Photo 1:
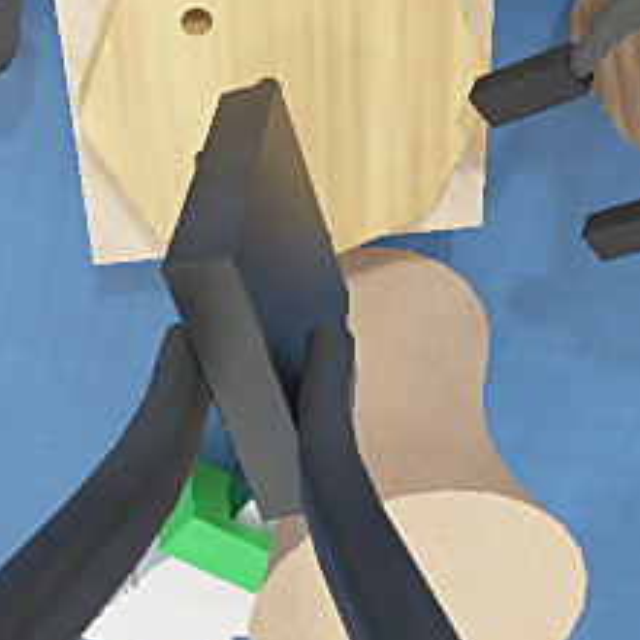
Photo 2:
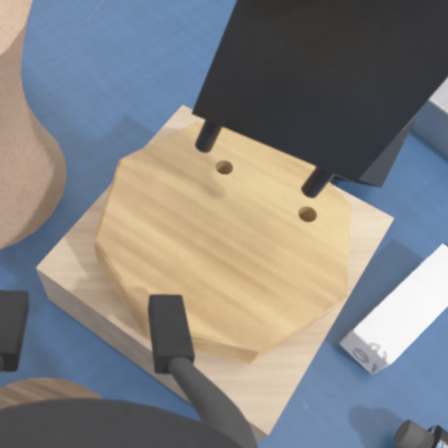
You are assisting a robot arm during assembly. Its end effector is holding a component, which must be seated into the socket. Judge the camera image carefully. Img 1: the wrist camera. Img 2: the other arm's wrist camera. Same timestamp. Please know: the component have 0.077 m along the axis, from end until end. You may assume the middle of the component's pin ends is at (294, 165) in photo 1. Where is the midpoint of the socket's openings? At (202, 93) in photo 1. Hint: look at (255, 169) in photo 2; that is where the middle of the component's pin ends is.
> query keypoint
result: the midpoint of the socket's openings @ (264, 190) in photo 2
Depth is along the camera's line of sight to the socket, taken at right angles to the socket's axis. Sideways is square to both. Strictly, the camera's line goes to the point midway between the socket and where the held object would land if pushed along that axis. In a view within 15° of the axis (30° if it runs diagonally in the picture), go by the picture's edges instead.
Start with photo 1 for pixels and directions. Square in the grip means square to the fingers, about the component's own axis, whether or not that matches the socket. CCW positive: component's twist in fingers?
+15°

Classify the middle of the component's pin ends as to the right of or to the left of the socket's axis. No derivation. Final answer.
Right

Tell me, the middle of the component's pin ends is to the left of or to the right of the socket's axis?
Right

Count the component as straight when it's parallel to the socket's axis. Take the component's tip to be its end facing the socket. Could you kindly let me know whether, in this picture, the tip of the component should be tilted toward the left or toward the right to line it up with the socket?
The tip should be tilted toward the left.

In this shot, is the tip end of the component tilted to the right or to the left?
It's tilted to the right.

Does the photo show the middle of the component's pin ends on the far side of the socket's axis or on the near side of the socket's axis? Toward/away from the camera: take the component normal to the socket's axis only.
Far side

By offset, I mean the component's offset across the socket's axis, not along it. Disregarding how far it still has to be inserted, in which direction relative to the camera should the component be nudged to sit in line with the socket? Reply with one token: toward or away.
toward

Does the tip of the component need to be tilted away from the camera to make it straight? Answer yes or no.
no

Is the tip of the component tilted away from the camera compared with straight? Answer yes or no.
yes

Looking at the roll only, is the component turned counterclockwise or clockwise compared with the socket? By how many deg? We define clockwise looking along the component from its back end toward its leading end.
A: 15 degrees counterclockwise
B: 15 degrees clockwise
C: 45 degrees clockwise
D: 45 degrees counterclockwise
A

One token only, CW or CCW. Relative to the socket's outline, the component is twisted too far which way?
CCW

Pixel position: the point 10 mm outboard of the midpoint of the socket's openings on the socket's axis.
(206, 117)

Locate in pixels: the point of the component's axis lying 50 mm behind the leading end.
(267, 300)

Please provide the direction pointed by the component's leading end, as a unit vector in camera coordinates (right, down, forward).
[0.01, -0.48, 0.88]

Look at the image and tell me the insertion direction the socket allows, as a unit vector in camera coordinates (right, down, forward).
[-0.19, -0.56, 0.80]

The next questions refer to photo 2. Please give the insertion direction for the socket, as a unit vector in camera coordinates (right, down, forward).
[0.02, 0.48, 0.88]

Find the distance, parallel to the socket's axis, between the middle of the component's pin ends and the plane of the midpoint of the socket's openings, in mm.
28.7 mm

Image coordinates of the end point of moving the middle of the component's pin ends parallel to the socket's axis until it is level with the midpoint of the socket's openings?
(238, 219)

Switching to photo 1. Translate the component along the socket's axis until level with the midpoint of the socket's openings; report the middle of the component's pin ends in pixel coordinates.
(277, 93)
